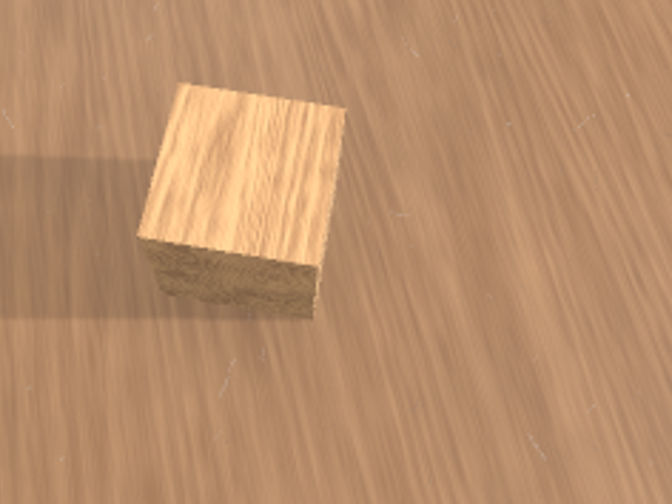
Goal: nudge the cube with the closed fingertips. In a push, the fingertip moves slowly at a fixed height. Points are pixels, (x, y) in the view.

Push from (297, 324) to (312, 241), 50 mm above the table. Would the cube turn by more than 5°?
Yes.
